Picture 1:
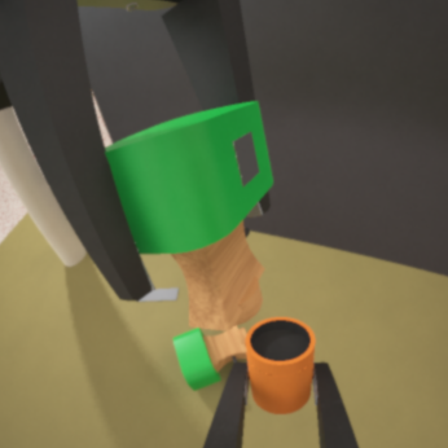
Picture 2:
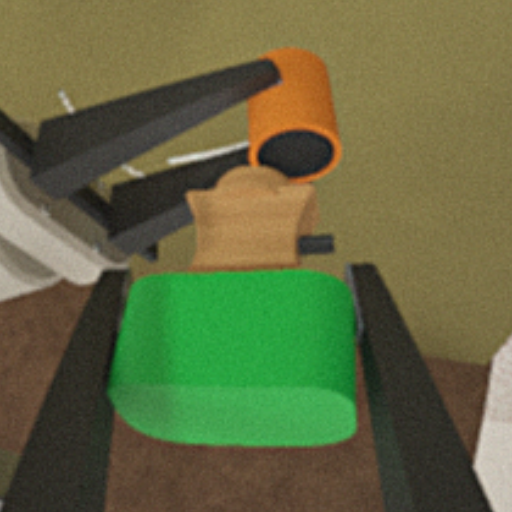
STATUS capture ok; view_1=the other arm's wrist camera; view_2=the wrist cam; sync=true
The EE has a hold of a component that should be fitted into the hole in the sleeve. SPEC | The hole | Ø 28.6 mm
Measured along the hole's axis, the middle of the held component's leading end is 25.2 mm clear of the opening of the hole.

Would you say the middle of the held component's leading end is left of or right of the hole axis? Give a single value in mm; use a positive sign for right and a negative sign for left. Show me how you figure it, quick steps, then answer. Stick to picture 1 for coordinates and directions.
Tip at (233, 306), hole at (280, 339)
Gap along the axis ≈ 25.2 mm
Pushed straight in, it lands at (238, 350)
Its miss has a component of 42.2 px left
Scale that way ≈ 2.17 px/mm
Offset = 42.2 / 2.17 = 19.4 mm
Final answer: -19.4
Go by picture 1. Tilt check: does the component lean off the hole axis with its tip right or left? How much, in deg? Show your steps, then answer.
Tip at (233, 306)
50 mm back along its center line: (197, 190)
If it were straight, that would be at (220, 185)
The difference has a component of 23.0 px left
At about 3.0 px/mm, that's 23.0 / 3.0 = 7.7 mm
Its tail end leans asin(7.7 / 50) = 9° that way, so its tip points right
Final answer: 9° right
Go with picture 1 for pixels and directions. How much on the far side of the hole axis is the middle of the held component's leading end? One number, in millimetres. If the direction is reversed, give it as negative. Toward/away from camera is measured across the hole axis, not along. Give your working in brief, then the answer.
Picture 1: tip at (233, 306), hole at (280, 339)
Picture 2: tip at (255, 192), hole at (295, 155)
Let g be the gap along the axis, d the offset away from picture 1's camera, and s the offset to the right in picture 1
s ≈ -19.5 mm
In picture 1 it looks 13.3 mm out along the axis: 0.73 g + 0.68 d + 0.06 s = 13.3
In picture 2 it looks 10.2 mm out along the axis: 0.78 g - 0.27 d + 0.57 s = 10.2
Solving: g = 25.3 mm, d = -5.9 mm
Final answer: -5.9
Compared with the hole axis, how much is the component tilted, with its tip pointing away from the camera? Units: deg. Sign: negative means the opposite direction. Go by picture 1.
2
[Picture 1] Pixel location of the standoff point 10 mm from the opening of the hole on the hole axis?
(280, 322)
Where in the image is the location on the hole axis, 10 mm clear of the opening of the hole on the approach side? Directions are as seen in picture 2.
(298, 178)
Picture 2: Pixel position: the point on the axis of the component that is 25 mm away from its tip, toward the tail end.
(249, 258)
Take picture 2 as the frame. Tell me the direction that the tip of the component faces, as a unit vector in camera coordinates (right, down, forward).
[0.09, -0.64, 0.76]
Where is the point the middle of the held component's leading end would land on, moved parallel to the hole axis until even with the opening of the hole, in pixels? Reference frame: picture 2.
(252, 131)
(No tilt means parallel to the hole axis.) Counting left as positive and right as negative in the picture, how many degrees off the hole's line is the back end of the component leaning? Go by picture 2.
6°
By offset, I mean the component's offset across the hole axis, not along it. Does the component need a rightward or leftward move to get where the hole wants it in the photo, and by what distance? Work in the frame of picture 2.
Rightward, 14.2 mm
